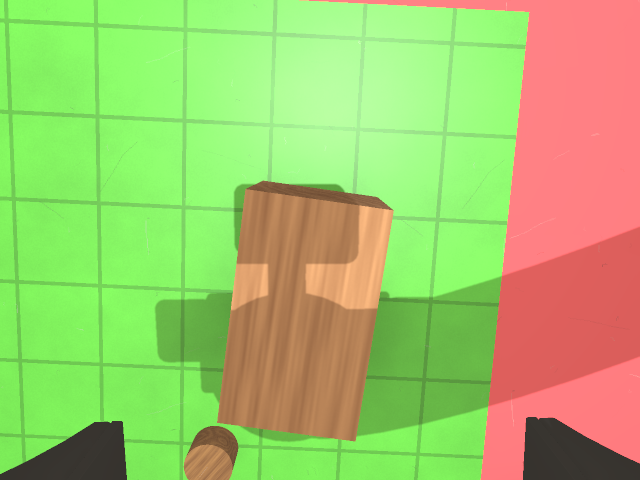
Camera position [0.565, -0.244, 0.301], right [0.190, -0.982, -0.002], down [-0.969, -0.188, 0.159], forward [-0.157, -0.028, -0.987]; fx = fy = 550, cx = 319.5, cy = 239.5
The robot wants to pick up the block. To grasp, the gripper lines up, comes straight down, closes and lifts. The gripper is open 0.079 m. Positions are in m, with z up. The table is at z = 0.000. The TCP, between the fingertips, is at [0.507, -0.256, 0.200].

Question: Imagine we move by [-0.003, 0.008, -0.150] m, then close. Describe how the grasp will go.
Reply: It's held firmly, and lifts cleanly.
